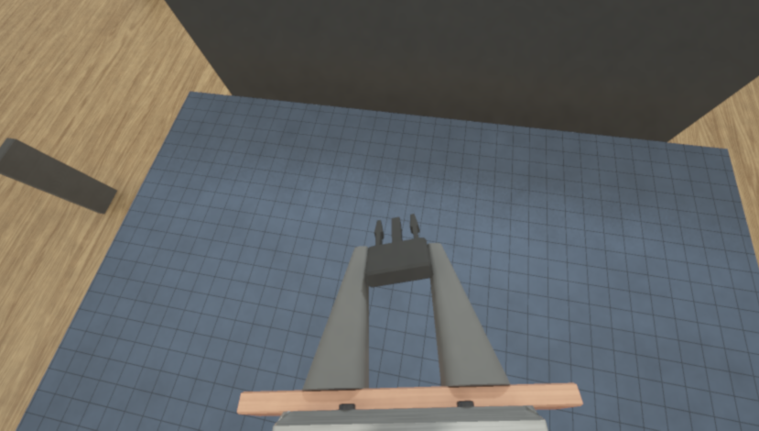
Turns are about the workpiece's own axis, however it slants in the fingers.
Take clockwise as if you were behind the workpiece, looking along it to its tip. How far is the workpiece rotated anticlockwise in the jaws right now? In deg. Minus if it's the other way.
8.5
